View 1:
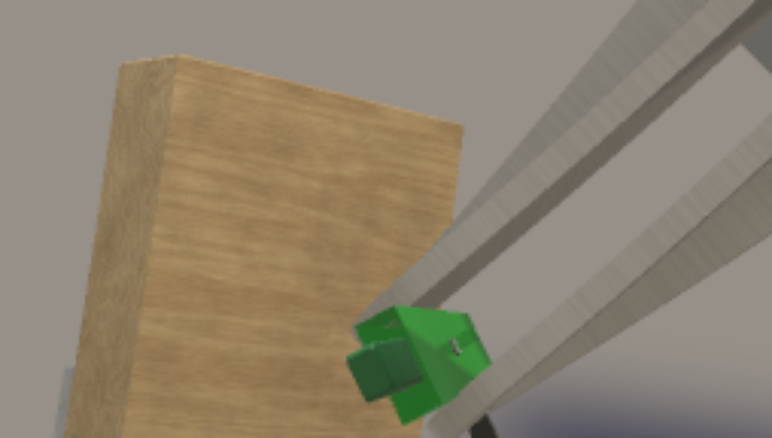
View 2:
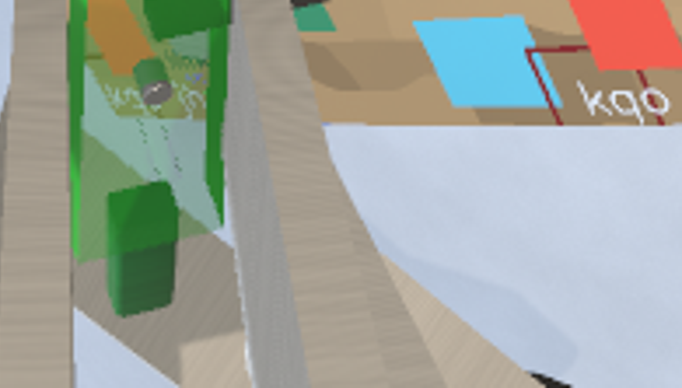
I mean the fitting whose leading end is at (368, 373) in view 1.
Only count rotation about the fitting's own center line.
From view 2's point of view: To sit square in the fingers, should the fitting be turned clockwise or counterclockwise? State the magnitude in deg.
14 deg clockwise
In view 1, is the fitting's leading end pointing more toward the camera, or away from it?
toward
